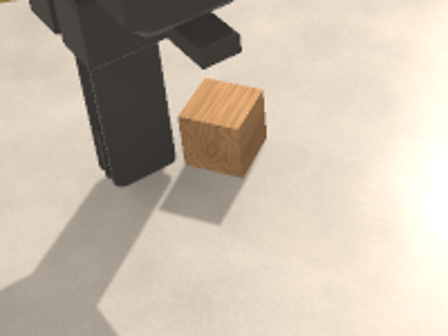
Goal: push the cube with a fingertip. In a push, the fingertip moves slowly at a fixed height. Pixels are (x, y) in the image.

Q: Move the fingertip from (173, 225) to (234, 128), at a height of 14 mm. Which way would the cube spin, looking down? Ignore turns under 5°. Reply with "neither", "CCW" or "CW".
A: CCW

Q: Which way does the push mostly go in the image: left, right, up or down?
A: up
